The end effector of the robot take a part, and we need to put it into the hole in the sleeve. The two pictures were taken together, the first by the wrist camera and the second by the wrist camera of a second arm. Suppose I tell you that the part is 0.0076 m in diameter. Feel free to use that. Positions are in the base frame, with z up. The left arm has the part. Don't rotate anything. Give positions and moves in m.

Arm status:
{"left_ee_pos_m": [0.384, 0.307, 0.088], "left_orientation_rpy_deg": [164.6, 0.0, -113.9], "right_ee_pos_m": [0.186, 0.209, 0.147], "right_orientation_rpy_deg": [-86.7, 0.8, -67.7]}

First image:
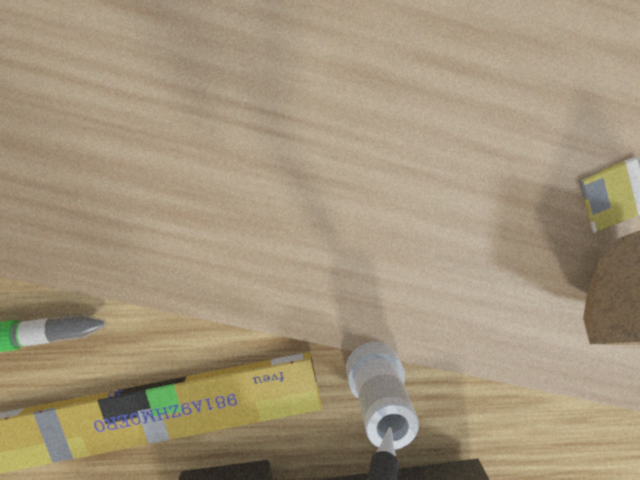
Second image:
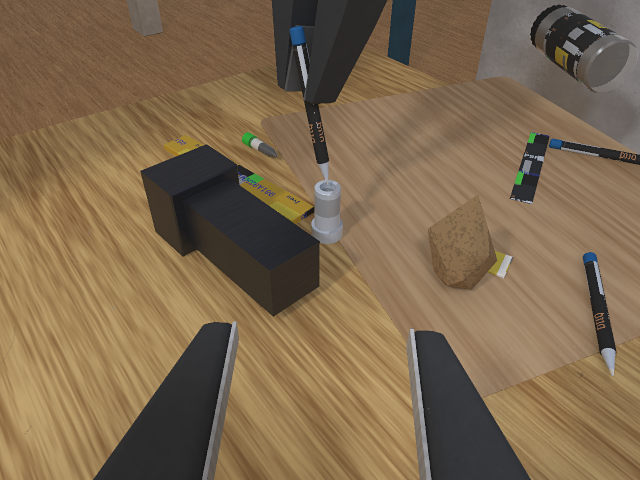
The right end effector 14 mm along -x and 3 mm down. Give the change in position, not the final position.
[-0.014, 0.000, -0.003]
